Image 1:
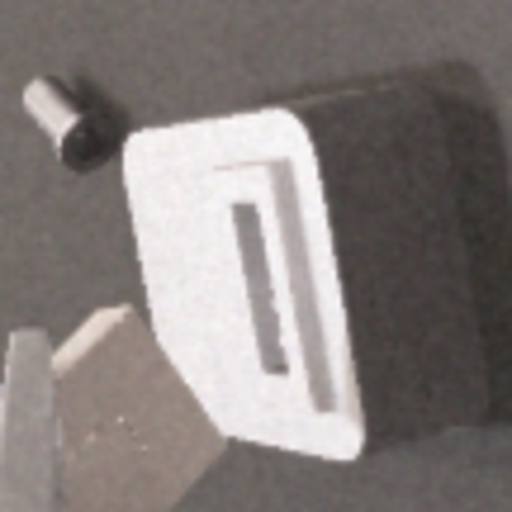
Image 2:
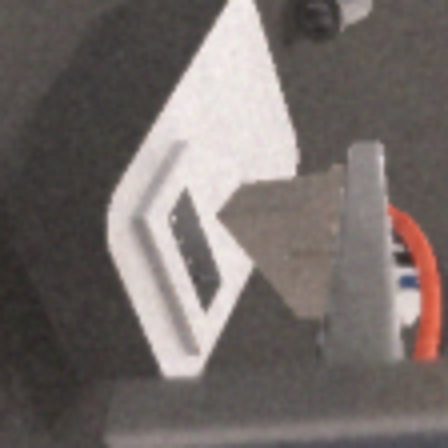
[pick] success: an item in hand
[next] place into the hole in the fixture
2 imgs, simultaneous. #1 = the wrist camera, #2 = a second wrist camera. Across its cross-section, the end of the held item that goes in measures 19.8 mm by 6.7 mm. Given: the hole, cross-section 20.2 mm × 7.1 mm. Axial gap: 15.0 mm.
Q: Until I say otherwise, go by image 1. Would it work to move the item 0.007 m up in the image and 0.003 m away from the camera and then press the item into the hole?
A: Not yet. Swing the item's tail end 27° up in the image and 12° away from the camera, pivoting on its leading end. Then make that move, and push it straight in.

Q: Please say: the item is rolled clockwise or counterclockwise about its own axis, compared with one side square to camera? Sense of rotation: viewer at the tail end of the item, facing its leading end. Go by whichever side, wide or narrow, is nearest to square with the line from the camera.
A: Clockwise

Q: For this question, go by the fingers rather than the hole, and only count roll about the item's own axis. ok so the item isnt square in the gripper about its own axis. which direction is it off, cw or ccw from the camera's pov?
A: ccw

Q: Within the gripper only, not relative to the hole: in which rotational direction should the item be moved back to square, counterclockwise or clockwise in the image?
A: Clockwise
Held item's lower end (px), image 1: (165, 377)
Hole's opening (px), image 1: (259, 289)
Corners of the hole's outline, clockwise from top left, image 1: (229, 202), (257, 200), (290, 377), (261, 373)
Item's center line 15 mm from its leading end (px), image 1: (79, 466)
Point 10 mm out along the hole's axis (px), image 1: (179, 308)
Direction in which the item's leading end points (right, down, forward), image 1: [0.67, -0.63, 0.40]
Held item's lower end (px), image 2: (270, 251)
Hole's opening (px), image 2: (195, 251)
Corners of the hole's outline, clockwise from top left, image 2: (186, 183), (223, 281), (204, 317), (166, 218)
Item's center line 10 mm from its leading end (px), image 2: (317, 248)
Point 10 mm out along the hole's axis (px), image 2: (259, 258)
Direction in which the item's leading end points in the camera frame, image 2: [-0.60, 0.07, 0.80]
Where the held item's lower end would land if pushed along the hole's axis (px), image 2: (172, 240)
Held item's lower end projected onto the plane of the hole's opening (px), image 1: (286, 345)
